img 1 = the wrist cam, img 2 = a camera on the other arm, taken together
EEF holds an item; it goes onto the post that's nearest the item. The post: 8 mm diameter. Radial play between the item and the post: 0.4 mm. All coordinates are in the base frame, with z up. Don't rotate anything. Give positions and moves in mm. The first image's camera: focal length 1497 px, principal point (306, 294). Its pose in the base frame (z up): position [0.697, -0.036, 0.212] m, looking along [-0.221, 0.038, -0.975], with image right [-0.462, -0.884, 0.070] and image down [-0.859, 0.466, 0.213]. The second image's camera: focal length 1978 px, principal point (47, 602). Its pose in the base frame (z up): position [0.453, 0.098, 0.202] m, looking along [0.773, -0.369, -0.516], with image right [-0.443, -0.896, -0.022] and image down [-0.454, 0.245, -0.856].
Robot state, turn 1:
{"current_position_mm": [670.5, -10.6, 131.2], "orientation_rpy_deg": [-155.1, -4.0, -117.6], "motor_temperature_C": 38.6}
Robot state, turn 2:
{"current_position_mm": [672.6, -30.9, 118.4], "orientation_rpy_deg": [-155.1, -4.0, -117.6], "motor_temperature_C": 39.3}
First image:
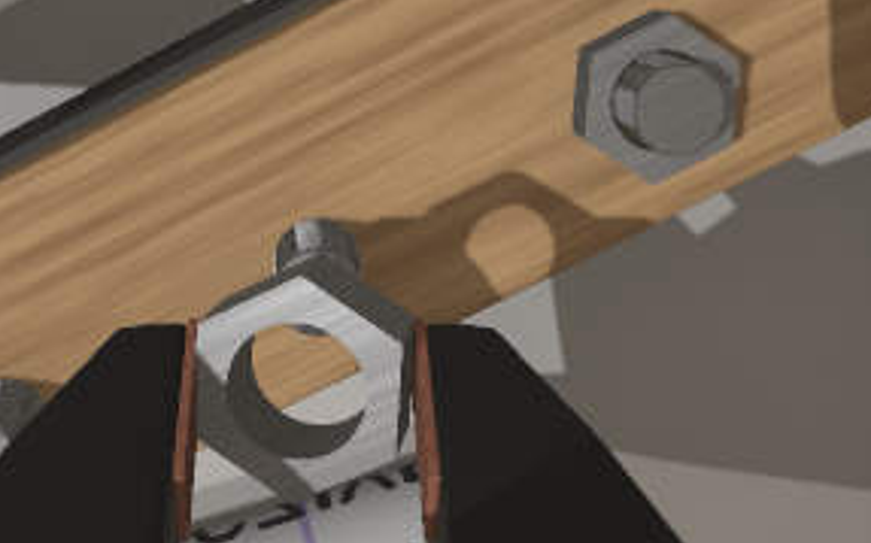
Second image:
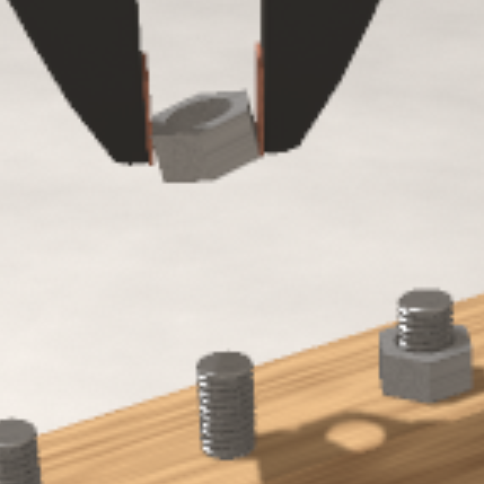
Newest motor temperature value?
39.3 C
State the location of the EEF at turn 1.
[670.5, -10.6, 131.2]
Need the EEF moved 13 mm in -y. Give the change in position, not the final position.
[0.0, -13.0, 0.0]
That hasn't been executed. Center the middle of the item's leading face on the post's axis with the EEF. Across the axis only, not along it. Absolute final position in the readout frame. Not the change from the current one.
[670.1, -29.9, 118.3]
